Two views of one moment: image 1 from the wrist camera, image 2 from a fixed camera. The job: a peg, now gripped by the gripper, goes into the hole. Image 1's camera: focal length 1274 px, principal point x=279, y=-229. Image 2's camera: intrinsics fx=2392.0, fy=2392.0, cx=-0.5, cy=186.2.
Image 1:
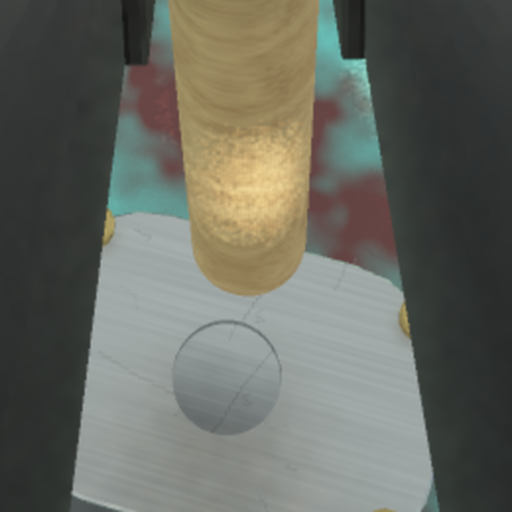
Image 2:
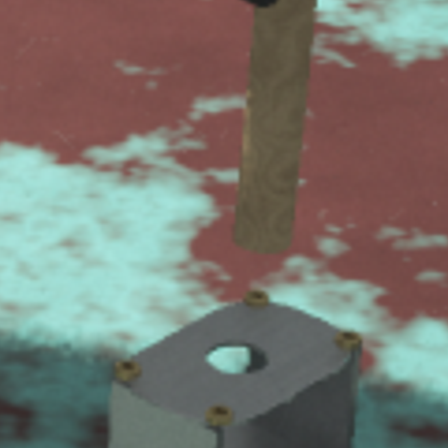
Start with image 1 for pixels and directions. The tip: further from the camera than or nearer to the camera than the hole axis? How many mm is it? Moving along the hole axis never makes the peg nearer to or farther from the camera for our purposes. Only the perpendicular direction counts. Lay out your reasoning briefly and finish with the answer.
Image 1: tip at x=248, y=238, hole at x=227, y=375
Image 2: tip at x=262, y=241, hole at x=237, y=357
Let g be the gap along the axis, d the offset away from image 1's camera, and s the offset to the right in image 1
s ≈ 0.7 mm
In image 1 it looks 15.6 mm out along the axis: 0.31 g + 0.95 d - 0.01 s = 15.6
In image 2 it looks 28.5 mm out along the axis: 0.86 g - 0.25 d - 0.44 s = 28.5
Solving: g = 35.0 mm, d = 5.0 mm
So: Further, 5.0 mm
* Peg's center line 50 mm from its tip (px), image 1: x=244, y=17
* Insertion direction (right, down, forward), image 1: [-0.07, 0.69, 0.72]
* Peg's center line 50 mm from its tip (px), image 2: x=281, y=47
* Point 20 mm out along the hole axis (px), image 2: x=242, y=287
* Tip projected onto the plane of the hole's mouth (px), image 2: x=253, y=364
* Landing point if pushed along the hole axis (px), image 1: x=236, y=340
